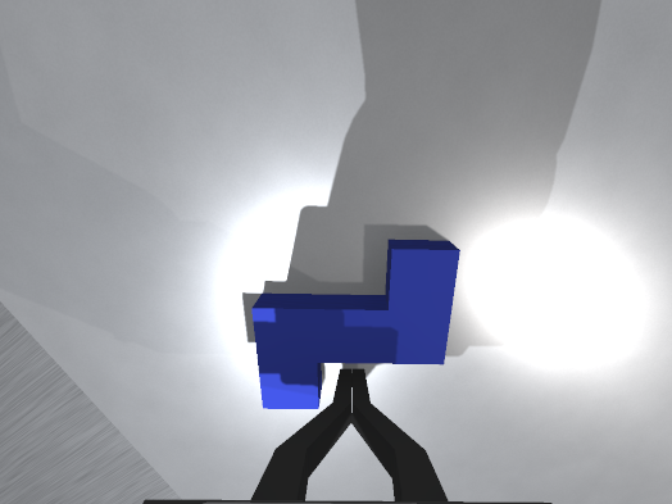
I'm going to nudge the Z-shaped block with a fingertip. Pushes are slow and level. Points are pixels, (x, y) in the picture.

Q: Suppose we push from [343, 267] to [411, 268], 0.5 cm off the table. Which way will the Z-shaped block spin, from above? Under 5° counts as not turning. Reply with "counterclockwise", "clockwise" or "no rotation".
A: clockwise

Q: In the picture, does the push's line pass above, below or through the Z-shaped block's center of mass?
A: Above it

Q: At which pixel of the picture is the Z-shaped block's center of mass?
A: [351, 328]

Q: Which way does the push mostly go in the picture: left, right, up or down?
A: right
